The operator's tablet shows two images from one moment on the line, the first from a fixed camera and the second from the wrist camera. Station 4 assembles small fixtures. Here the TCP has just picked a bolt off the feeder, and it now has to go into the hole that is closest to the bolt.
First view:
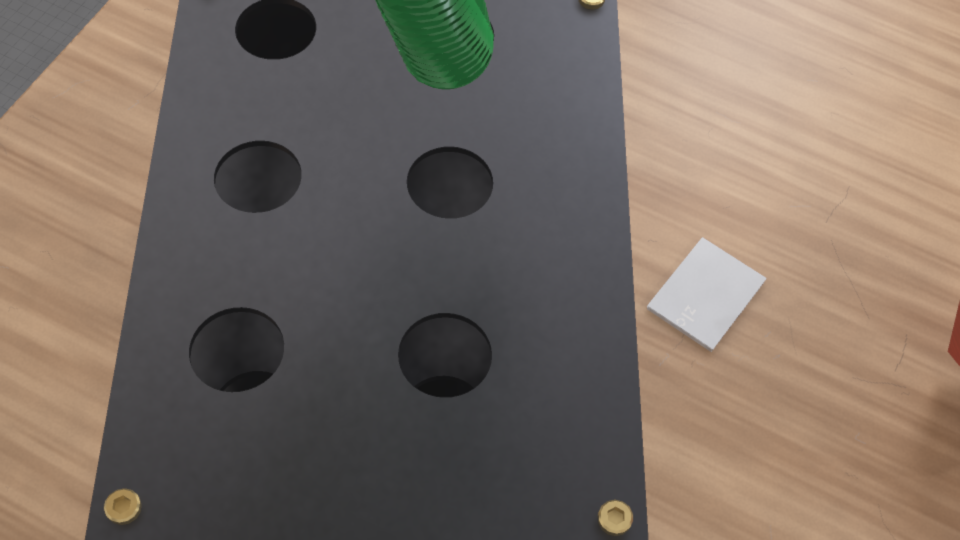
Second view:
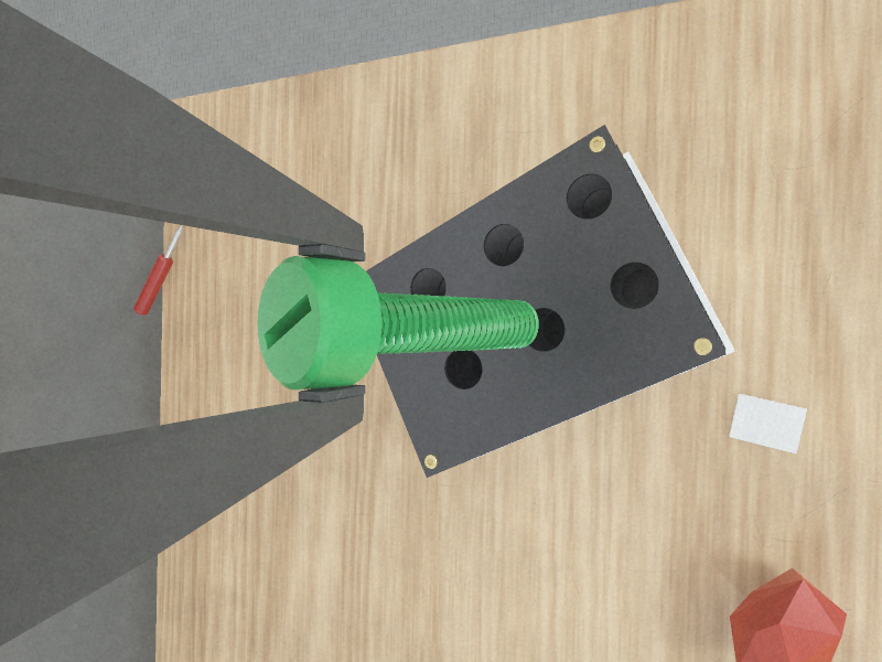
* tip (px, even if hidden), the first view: [448, 47]
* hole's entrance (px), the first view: [450, 181]
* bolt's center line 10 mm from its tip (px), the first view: [439, 23]
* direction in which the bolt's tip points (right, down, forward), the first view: [0.12, 0.21, 0.97]
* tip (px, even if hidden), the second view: [520, 324]
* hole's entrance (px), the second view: [543, 329]
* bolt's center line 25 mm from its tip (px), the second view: [468, 323]
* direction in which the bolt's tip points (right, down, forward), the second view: [0.71, 0.00, 0.70]
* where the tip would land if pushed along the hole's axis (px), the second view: [549, 324]
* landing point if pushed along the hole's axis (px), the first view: [445, 168]
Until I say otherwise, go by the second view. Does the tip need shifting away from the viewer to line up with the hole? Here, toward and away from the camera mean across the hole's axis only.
yes
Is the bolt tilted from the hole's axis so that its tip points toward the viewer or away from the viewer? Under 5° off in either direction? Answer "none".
toward
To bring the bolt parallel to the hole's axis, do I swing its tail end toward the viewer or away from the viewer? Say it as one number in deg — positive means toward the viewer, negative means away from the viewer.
19.7
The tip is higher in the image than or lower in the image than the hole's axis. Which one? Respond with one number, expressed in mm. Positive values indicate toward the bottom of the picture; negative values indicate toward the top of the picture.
-2.1
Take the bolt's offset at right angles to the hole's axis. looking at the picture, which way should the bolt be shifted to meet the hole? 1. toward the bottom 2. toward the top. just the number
1
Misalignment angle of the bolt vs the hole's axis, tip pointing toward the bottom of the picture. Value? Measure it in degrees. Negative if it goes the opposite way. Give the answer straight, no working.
0.7
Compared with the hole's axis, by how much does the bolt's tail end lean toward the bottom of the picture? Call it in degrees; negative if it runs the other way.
-0.7
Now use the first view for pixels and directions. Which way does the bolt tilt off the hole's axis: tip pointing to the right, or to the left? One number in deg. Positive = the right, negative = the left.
8.7
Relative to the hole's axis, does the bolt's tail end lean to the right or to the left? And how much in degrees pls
8.7° left
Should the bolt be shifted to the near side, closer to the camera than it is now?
Yes
